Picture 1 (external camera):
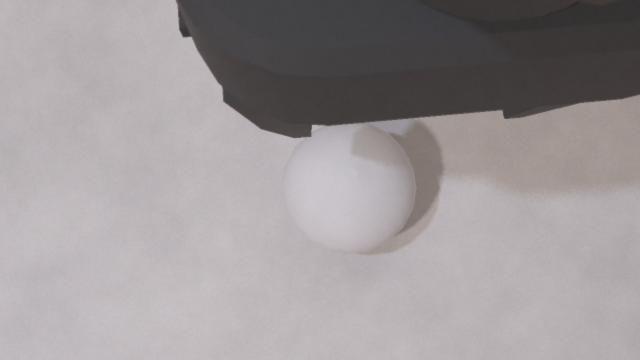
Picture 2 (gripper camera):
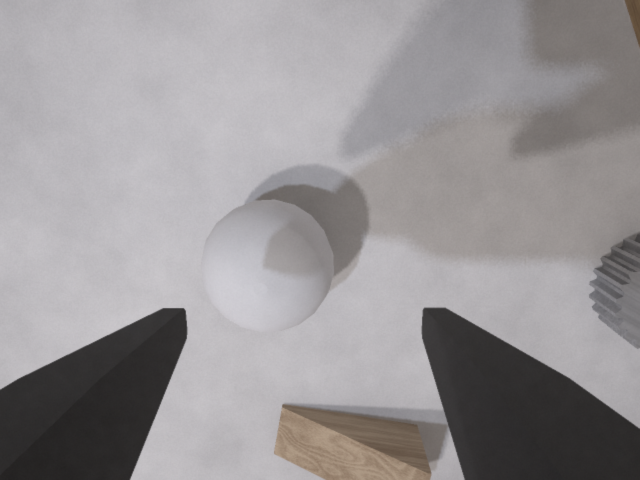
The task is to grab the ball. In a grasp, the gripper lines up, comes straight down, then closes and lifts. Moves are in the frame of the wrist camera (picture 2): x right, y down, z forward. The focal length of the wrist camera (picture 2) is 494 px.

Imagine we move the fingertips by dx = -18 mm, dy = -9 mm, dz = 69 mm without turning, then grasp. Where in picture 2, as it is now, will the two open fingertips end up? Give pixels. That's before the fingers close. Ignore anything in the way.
[188, 271] and [344, 271]

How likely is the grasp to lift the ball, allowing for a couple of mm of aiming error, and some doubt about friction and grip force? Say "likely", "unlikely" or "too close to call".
likely
